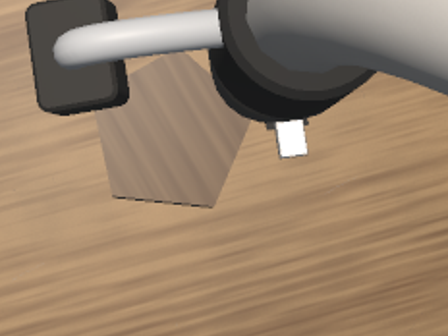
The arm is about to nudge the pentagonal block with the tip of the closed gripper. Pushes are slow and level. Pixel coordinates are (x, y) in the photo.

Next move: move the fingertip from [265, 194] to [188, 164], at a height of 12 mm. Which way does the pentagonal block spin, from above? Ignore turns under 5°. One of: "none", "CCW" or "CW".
CW
